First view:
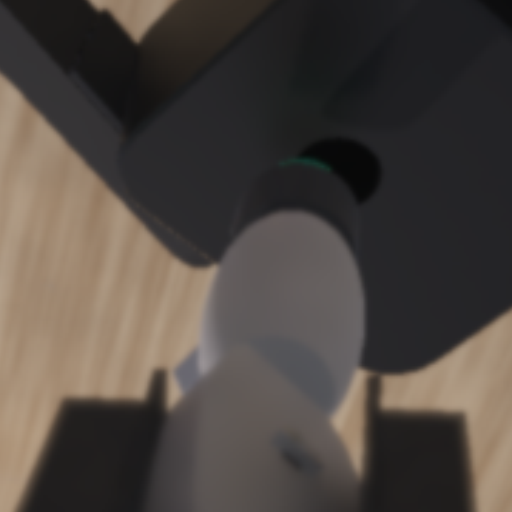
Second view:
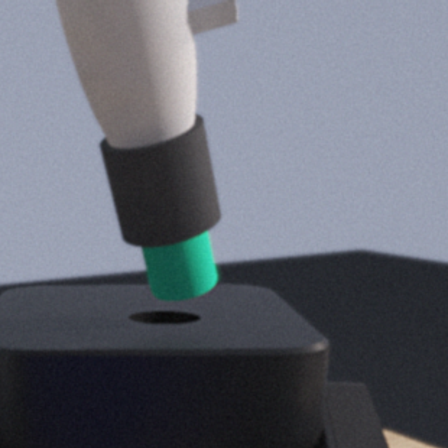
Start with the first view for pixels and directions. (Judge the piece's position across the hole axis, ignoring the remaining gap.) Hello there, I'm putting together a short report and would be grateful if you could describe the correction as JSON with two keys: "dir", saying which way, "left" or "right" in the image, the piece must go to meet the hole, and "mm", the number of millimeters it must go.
{"dir": "right", "mm": 3.0}

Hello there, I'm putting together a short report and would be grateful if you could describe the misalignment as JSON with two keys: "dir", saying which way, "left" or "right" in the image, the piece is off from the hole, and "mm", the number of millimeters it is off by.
{"dir": "left", "mm": 3.0}

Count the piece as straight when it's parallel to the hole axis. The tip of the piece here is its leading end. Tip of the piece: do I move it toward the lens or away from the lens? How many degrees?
Toward the lens, 20°
